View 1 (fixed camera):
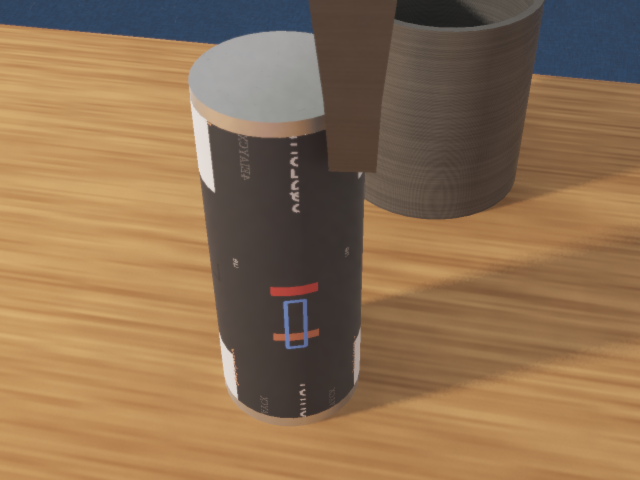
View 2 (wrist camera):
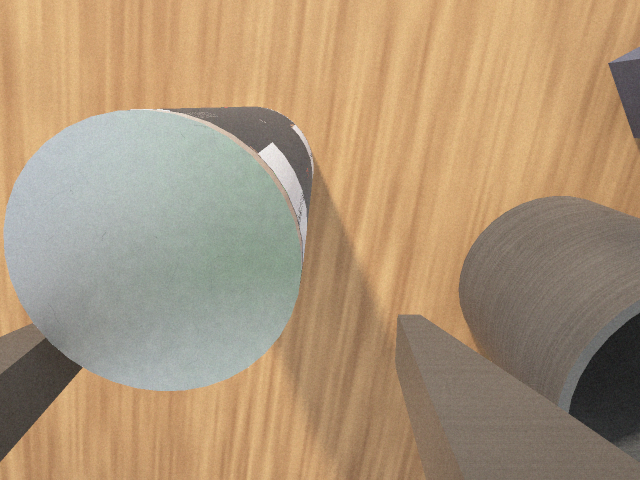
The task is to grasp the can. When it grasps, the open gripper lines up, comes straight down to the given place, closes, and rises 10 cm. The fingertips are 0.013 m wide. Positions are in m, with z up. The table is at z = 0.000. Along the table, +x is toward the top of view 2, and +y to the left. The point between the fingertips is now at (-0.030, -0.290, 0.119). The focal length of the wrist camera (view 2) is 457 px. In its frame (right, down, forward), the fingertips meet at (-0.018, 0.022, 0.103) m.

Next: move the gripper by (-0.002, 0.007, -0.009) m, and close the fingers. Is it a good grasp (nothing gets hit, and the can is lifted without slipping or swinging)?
No
